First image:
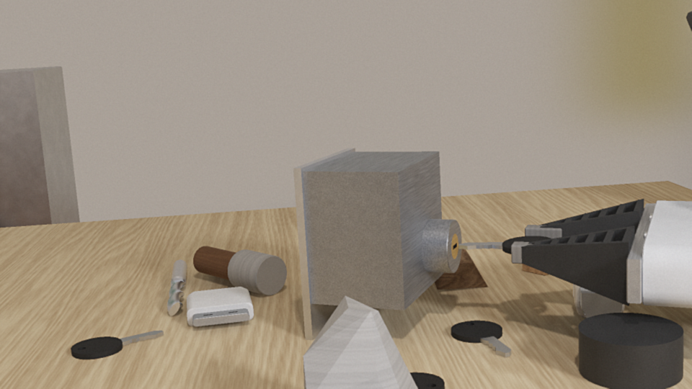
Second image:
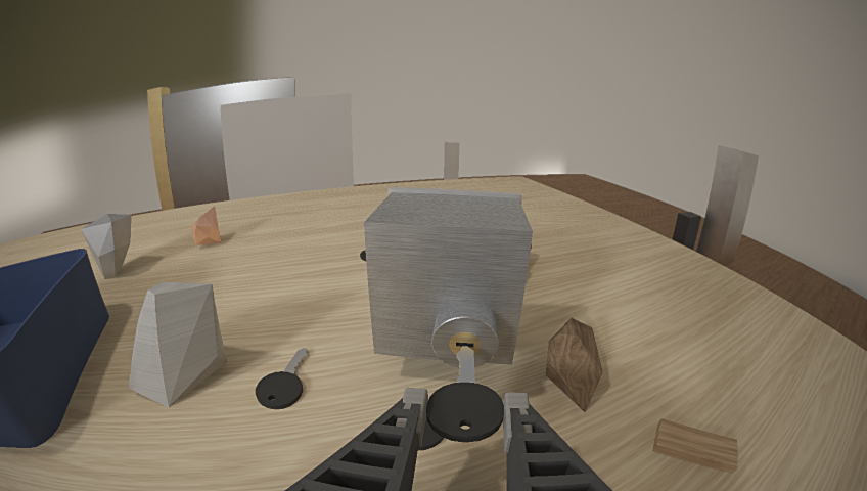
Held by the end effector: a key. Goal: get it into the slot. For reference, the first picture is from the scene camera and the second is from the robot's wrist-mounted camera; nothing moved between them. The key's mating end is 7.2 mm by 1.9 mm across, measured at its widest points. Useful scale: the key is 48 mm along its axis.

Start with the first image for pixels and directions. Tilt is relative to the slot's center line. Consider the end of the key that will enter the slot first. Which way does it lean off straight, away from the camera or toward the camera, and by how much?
Toward the camera, 2°
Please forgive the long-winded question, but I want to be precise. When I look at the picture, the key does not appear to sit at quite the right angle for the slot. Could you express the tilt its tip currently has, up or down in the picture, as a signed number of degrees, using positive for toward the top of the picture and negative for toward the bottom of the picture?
-3°
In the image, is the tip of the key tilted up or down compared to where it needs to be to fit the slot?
down
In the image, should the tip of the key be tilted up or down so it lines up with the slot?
up
